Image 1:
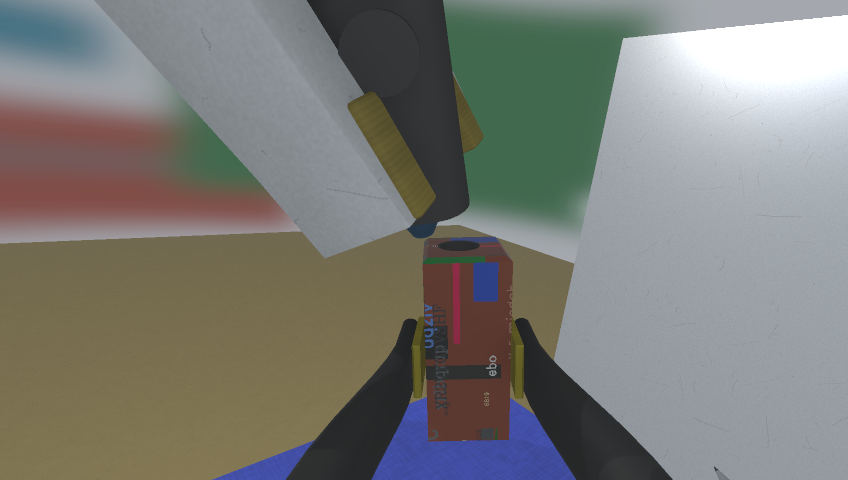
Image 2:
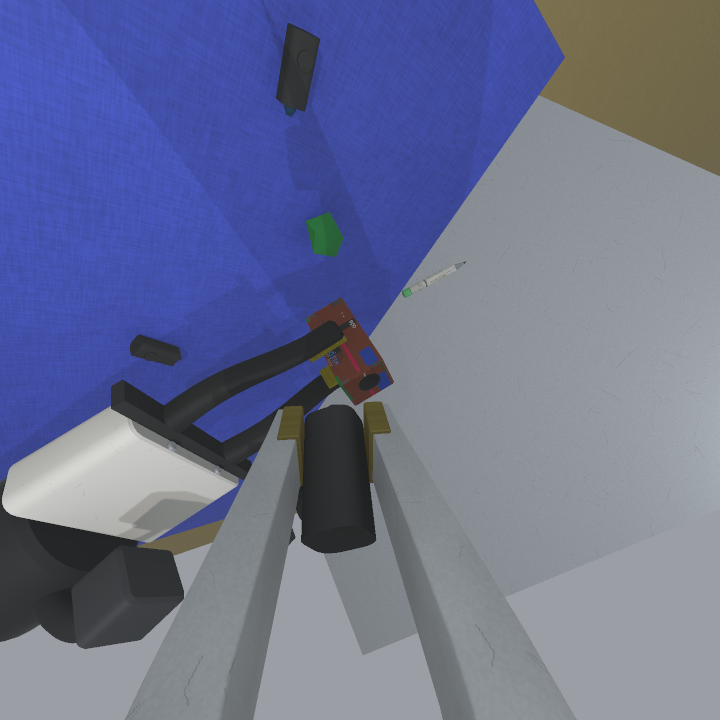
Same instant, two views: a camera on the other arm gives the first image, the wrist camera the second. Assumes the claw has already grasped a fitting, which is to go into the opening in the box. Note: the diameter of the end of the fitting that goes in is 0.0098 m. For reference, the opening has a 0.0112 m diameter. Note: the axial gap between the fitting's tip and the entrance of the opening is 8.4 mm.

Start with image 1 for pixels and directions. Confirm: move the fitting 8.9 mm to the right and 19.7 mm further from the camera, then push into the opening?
No. Tilt the fitting's rear end 7.7 degrees to the right and 16.7 degrees further from the camera, pivoting on its tip. Then make that move, and guide it straight in.
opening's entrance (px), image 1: [458, 245]
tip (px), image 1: [423, 232]
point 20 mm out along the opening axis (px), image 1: [458, 173]
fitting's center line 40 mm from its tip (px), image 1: [384, 42]
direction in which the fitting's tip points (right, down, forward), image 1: [0.17, 0.85, 0.50]
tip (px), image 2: [333, 407]
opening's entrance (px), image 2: [369, 382]
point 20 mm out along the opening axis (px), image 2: [388, 414]
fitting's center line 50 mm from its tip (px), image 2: [338, 526]
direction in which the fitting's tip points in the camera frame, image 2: [-0.09, -0.70, 0.71]
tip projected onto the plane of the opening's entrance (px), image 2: [327, 394]
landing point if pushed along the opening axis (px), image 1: [424, 267]

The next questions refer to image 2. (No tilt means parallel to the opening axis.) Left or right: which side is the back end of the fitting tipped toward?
Left

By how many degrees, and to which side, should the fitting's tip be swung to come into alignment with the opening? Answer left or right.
17.0 degrees, left
